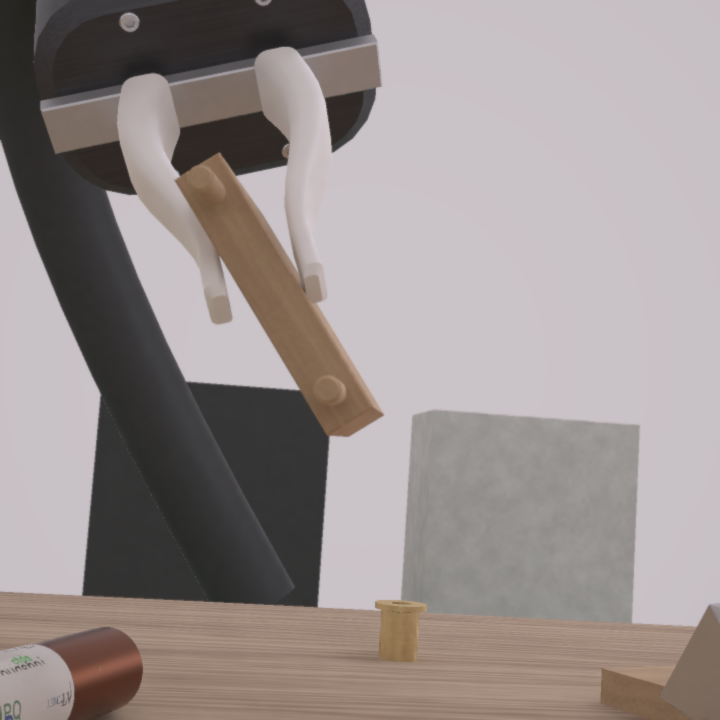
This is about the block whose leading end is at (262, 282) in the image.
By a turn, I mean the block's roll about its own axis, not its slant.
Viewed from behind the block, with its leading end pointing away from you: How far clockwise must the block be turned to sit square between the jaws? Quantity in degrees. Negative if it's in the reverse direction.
-18
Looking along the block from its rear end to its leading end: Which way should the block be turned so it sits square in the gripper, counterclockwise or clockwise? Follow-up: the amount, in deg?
Counterclockwise, 18°
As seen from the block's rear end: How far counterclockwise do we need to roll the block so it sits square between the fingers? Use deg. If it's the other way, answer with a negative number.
18
